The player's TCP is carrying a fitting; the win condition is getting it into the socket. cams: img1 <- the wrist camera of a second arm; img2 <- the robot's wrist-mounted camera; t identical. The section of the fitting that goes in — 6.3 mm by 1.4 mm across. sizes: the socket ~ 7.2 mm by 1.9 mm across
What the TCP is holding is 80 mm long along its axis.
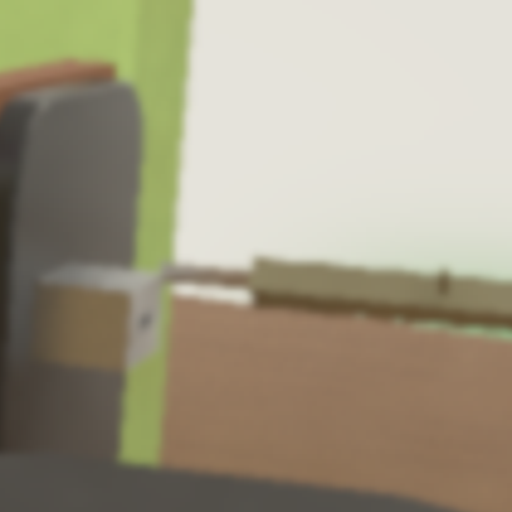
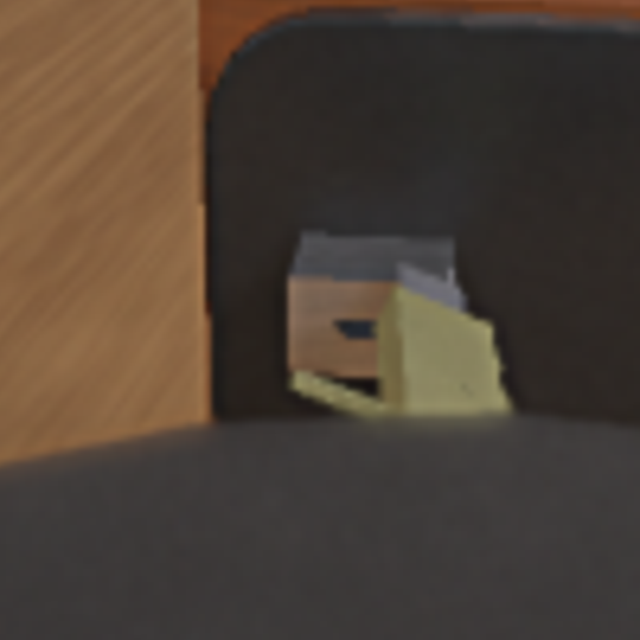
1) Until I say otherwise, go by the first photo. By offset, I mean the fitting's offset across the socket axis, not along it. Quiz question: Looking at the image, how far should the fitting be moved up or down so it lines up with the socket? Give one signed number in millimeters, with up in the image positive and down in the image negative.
-6 mm

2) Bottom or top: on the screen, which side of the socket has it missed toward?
top

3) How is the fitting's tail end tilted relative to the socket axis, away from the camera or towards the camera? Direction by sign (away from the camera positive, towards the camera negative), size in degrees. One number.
5

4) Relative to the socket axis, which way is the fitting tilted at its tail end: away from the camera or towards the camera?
away

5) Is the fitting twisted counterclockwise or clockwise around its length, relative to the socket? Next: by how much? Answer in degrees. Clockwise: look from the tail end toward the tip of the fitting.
24° clockwise

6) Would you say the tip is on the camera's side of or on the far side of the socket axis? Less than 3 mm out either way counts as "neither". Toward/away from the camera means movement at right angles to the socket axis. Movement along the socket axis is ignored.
far side

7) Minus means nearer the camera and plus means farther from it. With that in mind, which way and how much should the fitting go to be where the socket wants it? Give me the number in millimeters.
-4 mm
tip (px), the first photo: [163, 273]
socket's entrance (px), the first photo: [145, 321]
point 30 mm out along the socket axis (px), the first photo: [389, 350]
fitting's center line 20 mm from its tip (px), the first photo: [325, 288]
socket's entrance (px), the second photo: [369, 329]
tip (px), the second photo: [427, 281]
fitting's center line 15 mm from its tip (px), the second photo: [435, 344]
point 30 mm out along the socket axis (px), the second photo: [341, 472]
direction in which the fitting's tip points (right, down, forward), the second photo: [-0.09, -0.42, 0.90]
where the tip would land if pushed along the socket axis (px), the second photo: [427, 279]
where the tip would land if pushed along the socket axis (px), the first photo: [159, 272]

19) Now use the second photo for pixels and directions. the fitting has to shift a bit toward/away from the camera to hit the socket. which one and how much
away, 6 mm
